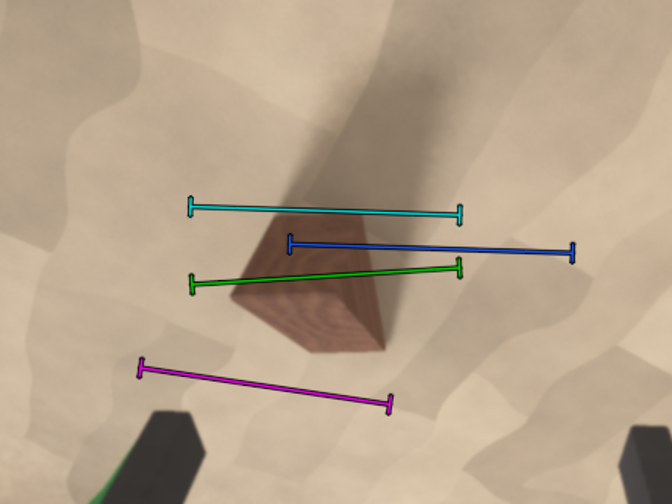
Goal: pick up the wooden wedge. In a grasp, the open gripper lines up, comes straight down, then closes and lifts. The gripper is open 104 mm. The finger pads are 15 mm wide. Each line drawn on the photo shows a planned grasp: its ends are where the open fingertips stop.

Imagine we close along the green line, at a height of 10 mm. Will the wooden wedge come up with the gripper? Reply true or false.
true
